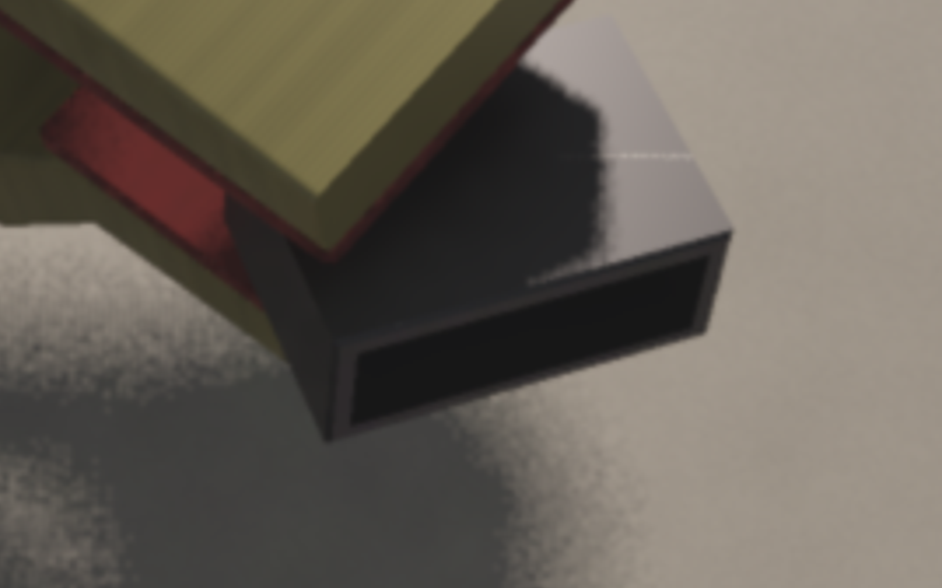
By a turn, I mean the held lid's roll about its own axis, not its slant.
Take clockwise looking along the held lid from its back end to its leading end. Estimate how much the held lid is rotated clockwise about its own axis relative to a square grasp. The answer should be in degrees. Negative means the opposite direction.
-13
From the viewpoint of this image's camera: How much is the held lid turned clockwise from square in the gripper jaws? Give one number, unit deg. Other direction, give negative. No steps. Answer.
13
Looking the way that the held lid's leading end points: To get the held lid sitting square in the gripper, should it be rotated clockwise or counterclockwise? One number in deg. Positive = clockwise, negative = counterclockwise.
13
